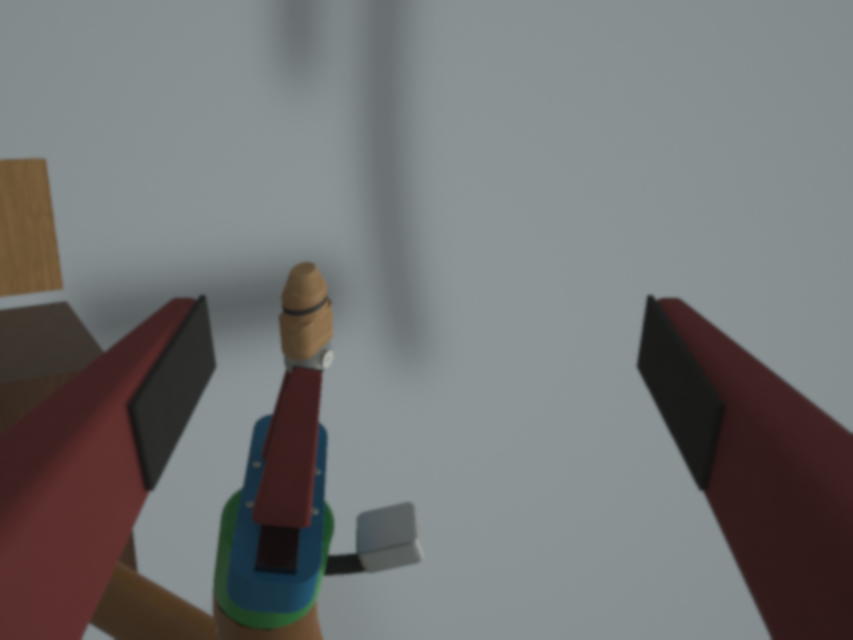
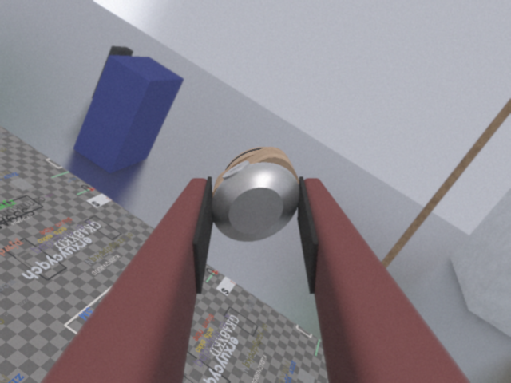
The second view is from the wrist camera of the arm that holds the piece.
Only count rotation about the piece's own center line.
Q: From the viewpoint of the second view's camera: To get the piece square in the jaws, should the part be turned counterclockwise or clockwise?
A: Clockwise

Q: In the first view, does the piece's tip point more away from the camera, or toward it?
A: Toward
